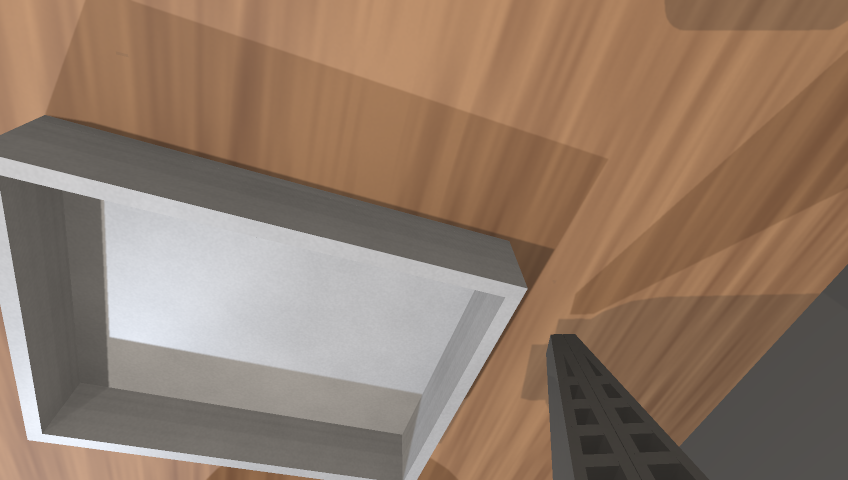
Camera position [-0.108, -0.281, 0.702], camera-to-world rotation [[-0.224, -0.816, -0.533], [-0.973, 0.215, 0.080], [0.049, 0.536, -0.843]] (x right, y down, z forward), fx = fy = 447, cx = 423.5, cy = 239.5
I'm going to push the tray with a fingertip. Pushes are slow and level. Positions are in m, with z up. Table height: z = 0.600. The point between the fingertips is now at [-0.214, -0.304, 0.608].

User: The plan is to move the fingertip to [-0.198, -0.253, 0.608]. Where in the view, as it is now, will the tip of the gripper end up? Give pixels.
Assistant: [383, 341]

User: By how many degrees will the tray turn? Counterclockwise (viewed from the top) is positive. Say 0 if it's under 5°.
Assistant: 0

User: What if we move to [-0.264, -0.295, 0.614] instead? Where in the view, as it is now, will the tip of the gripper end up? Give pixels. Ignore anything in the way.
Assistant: [550, 459]

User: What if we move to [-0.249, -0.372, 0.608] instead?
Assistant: [771, 377]

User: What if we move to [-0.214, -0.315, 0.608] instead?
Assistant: [597, 336]

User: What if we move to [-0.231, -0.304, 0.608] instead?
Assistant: [563, 380]
